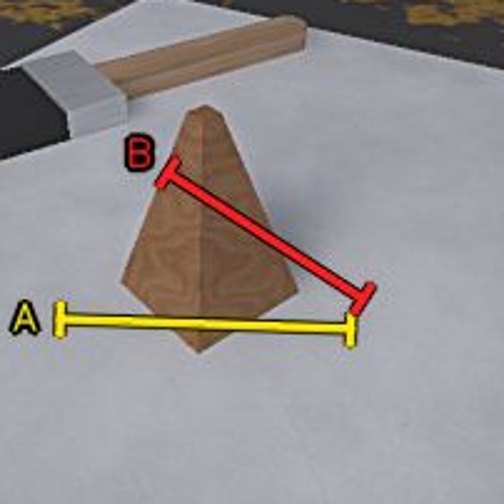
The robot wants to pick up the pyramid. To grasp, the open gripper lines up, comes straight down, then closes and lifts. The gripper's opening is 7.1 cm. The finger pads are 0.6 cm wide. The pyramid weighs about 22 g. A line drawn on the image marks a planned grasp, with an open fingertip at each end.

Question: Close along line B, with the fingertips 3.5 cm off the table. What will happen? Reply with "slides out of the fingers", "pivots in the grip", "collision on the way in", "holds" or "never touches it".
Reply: holds
